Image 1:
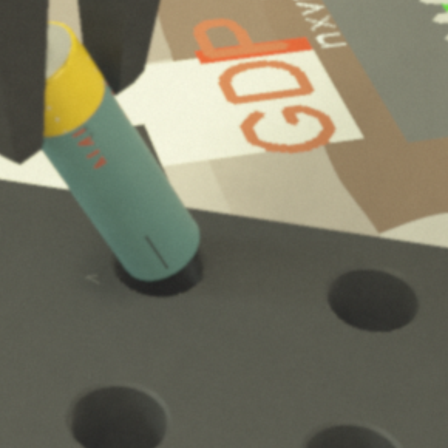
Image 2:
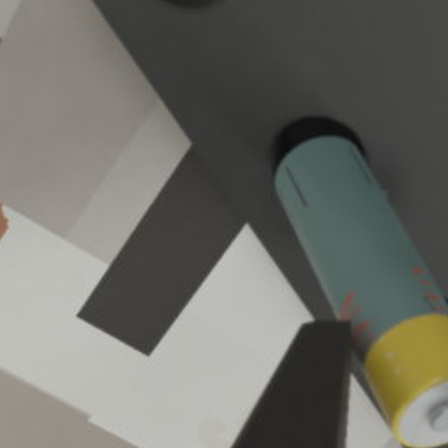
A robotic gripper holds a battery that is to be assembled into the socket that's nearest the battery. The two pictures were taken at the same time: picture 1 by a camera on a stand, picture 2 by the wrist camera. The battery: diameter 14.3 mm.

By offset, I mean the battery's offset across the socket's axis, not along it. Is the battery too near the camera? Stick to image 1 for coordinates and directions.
Yes
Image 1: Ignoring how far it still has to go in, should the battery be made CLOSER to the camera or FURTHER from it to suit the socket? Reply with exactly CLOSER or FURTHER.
FURTHER
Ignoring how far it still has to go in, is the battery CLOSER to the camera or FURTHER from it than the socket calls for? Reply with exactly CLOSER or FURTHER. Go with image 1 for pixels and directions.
CLOSER
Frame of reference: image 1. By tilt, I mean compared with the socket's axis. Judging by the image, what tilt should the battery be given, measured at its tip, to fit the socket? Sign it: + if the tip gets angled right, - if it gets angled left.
-25°
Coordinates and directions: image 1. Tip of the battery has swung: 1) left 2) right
2
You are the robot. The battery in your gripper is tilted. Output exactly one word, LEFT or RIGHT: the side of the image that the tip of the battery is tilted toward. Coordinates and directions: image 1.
RIGHT
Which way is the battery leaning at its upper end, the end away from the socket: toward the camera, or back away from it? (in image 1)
Toward the camera
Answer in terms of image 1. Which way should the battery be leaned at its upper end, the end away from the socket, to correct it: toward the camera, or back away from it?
Back away from it
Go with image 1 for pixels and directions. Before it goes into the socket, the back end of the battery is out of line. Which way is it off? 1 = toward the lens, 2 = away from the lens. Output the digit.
1
